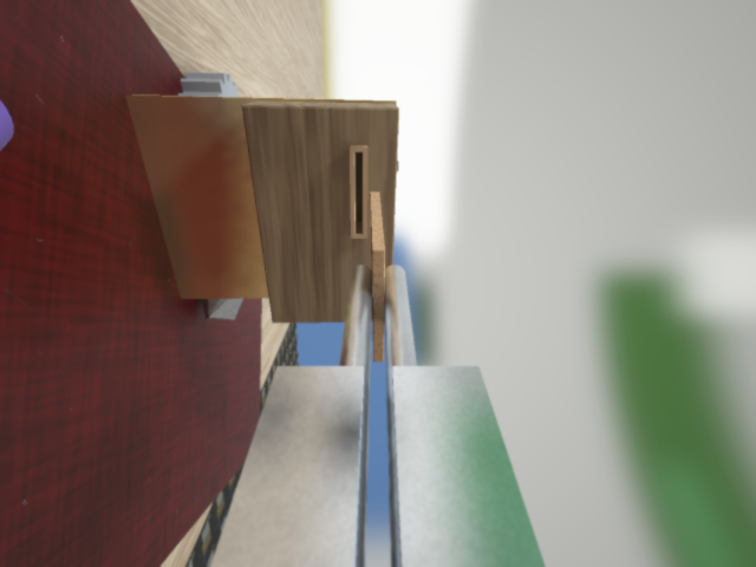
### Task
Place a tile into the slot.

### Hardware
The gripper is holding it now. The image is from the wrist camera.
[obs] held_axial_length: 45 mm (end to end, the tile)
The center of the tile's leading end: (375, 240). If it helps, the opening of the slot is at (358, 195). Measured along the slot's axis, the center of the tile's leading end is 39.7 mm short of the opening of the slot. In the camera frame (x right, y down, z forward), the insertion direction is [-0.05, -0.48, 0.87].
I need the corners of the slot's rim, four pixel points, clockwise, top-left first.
(354, 152), (362, 152), (362, 234), (355, 234)

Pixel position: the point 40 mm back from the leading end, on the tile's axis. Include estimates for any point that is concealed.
(378, 301)

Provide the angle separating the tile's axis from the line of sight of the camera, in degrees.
26°

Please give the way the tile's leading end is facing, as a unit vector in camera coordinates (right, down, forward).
[-0.03, -0.53, 0.85]

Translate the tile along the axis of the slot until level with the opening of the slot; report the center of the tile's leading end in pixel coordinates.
(371, 208)

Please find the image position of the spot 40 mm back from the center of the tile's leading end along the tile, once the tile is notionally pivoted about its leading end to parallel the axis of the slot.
(381, 294)

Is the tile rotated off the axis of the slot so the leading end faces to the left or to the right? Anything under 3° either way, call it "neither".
neither

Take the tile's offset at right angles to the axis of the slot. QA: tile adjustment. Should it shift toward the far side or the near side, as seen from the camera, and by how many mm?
Near side, 6.4 mm

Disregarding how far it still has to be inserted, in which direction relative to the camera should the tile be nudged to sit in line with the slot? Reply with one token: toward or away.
toward

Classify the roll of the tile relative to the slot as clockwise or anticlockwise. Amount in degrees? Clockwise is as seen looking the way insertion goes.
Anticlockwise, 1°

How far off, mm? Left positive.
-5.5 mm

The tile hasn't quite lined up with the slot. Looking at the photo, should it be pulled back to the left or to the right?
It should be pulled back to the left.

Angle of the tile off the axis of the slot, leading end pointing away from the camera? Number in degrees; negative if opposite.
-3

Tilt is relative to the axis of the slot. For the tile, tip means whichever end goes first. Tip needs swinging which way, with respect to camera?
Away from the camera.

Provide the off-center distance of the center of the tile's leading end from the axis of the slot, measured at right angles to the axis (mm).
8.4 mm
